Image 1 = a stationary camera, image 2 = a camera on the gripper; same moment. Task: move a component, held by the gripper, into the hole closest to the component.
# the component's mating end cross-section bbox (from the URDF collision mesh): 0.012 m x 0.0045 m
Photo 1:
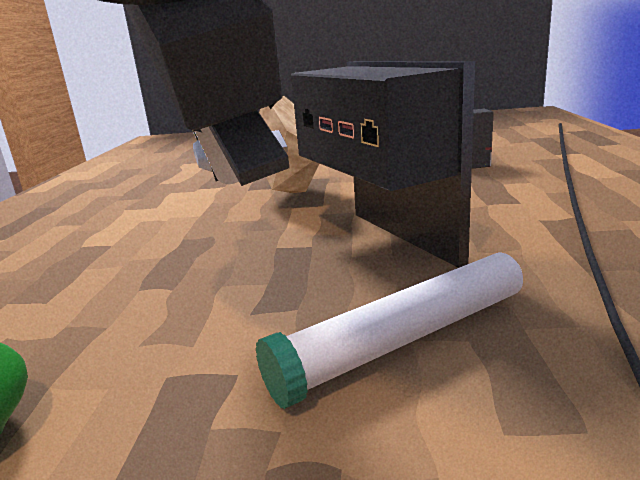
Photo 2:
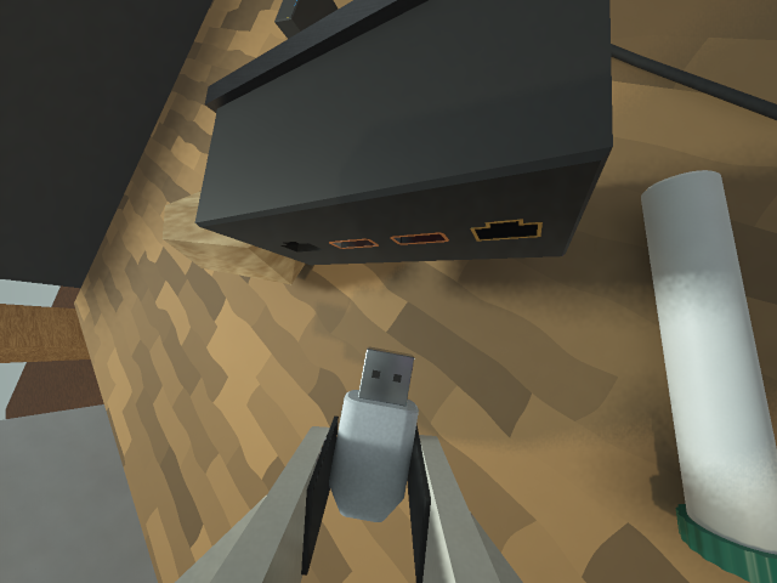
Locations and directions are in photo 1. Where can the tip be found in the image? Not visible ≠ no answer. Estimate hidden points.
(283, 142)

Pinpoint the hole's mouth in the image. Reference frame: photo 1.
(346, 129)

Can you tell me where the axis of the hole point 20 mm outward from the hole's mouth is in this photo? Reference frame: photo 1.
(306, 136)

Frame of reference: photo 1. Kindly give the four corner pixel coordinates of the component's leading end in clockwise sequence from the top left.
(279, 129), (287, 146), (287, 154), (278, 137)

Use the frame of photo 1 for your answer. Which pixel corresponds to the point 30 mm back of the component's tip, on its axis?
(215, 152)

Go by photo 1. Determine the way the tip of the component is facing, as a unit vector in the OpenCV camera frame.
[0.93, -0.21, 0.30]

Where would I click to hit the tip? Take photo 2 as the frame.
(390, 351)

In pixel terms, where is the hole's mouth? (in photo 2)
(419, 239)

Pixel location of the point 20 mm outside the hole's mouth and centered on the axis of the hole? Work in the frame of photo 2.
(412, 318)

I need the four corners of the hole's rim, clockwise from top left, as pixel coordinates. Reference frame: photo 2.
(392, 237), (440, 233), (445, 240), (400, 243)

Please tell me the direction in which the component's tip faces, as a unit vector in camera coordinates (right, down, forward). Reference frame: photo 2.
[0.18, -0.98, 0.08]

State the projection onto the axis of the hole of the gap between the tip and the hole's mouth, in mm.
29 mm

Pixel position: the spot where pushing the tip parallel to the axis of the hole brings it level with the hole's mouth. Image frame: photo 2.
(400, 243)

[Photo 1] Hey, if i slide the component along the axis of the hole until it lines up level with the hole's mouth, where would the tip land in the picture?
(339, 132)

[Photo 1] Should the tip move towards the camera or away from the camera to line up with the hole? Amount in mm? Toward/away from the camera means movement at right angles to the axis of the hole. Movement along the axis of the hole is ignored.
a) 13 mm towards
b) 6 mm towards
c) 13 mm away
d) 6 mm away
b

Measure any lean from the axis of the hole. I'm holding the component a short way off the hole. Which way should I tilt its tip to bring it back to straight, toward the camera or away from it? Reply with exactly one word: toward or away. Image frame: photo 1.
away

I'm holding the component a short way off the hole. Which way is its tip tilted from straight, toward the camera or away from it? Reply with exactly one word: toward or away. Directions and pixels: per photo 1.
toward

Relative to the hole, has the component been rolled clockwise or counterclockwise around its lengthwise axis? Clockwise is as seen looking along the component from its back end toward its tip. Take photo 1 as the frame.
Clockwise

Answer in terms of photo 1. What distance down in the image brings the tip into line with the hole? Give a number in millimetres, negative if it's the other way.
-1

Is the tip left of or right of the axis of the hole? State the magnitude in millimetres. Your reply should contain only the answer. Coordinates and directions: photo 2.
Left, 5 mm

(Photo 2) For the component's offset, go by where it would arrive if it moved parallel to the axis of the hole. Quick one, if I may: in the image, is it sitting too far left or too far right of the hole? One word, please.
left
